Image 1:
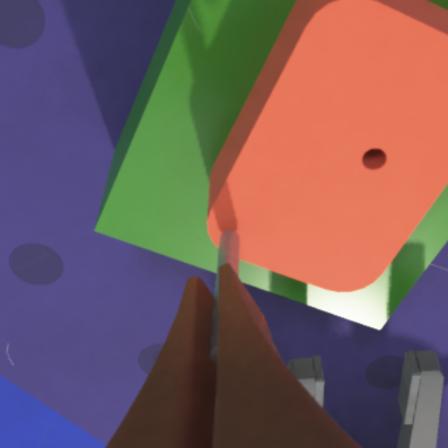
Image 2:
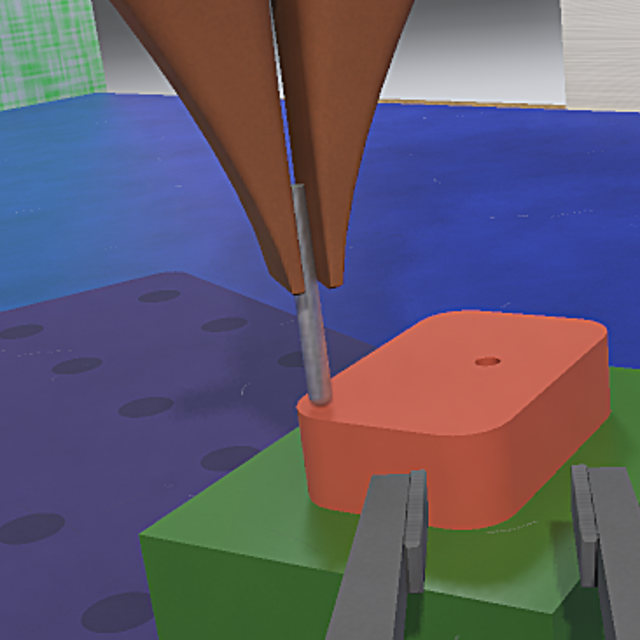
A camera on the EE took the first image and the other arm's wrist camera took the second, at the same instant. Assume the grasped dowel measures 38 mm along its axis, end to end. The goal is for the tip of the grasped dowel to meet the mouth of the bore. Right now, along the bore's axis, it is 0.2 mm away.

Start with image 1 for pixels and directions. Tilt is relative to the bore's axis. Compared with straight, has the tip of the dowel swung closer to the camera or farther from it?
farther
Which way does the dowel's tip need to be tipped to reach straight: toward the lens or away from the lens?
Toward the lens, by 5°.
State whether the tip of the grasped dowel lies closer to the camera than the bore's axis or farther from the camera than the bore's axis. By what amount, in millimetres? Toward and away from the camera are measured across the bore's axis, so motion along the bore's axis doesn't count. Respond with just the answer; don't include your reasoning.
13.9 mm farther
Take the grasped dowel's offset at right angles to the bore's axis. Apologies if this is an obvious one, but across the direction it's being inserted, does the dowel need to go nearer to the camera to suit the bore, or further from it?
nearer
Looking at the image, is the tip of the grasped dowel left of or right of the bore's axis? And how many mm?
30.6 mm left
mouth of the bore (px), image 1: (374, 159)
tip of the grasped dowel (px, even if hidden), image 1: (230, 234)
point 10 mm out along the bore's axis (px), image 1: (381, 186)
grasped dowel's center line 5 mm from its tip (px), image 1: (229, 247)
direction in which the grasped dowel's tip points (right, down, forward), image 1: [0.01, -0.53, 0.85]
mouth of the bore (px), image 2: (487, 361)
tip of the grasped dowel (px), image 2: (321, 405)
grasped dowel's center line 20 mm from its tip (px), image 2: (306, 293)
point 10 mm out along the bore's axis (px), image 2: (483, 310)
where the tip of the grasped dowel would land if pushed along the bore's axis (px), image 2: (322, 406)
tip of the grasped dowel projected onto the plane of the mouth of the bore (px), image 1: (230, 234)
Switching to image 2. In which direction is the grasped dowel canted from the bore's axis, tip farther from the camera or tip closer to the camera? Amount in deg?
5° closer
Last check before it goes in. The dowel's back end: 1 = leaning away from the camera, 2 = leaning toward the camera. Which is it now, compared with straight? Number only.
1
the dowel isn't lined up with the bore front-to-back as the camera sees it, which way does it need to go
back, away from the camera
